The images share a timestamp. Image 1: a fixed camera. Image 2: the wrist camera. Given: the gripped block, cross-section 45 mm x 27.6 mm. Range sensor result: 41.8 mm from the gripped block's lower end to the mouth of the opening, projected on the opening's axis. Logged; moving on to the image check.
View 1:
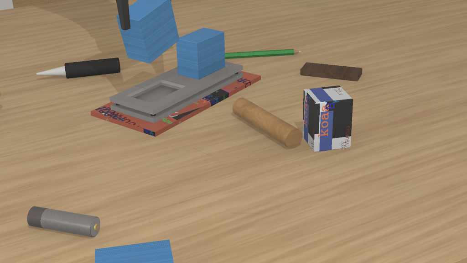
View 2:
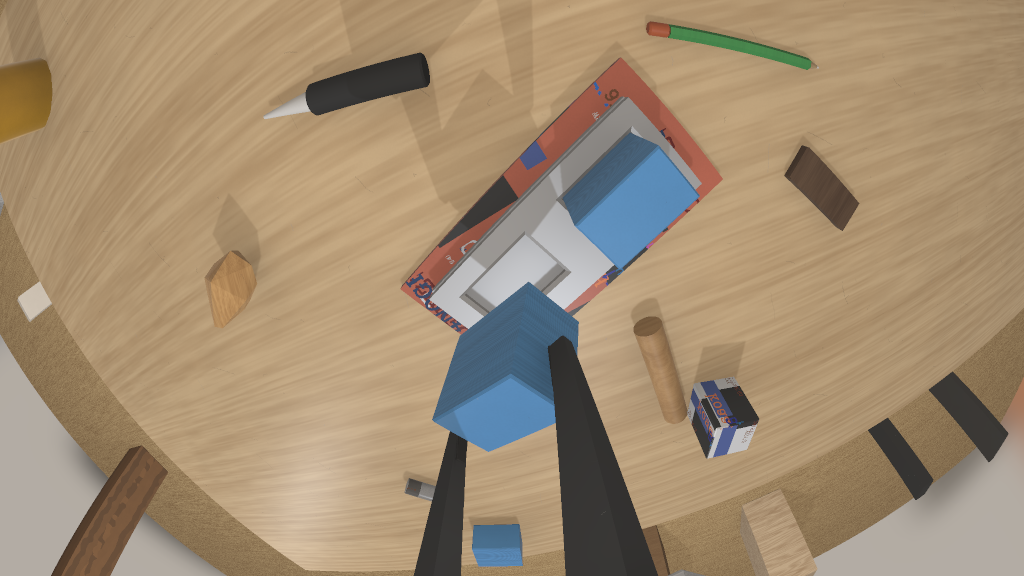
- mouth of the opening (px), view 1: (156, 90)
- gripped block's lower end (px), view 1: (154, 49)
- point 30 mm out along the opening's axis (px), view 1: (154, 61)
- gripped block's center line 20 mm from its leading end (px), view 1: (149, 31)
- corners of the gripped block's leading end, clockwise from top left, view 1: (129, 58), (158, 35), (178, 40), (149, 63)
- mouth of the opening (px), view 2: (514, 284)
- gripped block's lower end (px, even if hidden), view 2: (516, 328)
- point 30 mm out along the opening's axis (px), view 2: (514, 315)
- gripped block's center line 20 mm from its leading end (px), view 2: (509, 364)
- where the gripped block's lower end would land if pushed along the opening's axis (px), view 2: (516, 282)
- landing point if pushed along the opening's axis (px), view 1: (157, 90)
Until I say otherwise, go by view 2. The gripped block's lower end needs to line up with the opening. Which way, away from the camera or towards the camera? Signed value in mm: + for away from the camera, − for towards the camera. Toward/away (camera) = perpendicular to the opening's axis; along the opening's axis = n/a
1.4
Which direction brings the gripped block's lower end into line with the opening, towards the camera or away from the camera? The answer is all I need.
away
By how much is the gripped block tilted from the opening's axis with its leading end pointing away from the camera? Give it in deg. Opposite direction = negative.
-11
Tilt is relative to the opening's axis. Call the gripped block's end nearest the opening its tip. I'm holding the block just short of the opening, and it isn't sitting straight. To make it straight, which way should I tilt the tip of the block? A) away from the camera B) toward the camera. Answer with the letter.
A
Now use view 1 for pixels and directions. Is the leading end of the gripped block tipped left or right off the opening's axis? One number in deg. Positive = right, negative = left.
9
